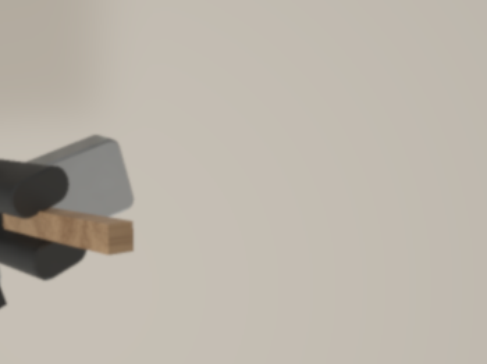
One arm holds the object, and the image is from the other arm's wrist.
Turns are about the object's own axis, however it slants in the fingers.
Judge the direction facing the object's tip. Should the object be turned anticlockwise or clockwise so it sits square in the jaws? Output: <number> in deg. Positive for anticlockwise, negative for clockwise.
19
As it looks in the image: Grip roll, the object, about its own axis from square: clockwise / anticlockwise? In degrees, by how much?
19° clockwise
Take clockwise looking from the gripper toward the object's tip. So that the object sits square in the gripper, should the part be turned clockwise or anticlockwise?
clockwise
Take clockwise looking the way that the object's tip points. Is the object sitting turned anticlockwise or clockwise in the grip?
anticlockwise
